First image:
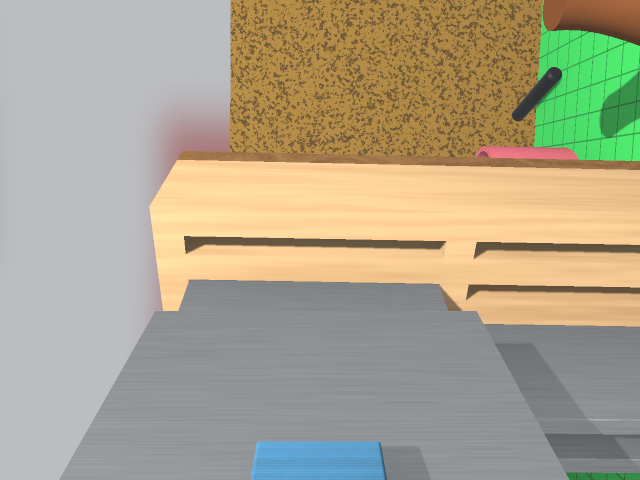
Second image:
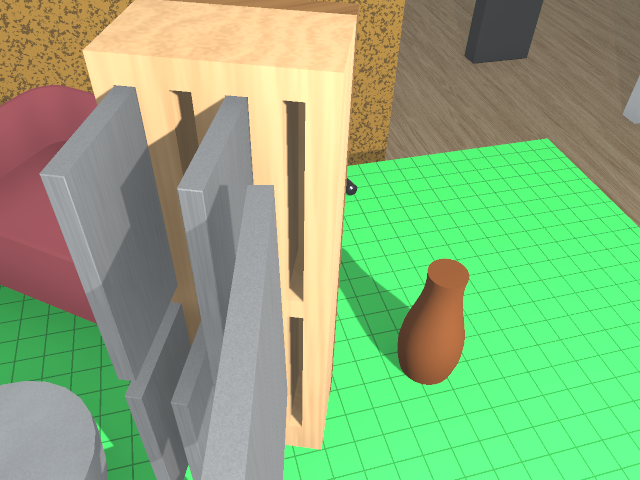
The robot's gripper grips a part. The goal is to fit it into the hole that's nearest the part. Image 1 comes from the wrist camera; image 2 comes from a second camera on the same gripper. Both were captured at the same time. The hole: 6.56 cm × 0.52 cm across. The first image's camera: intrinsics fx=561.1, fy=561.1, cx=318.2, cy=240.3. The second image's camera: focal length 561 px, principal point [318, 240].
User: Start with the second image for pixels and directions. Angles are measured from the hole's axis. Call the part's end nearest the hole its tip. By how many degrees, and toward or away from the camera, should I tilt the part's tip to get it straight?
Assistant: 2 degrees, toward the camera.
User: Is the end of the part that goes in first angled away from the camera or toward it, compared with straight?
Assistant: away
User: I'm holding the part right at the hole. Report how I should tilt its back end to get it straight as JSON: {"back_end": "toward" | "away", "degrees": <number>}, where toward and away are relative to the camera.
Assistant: {"back_end": "away", "degrees": 2}
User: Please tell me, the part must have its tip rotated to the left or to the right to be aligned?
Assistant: To the right.
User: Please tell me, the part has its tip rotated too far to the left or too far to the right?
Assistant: Too far to the left.
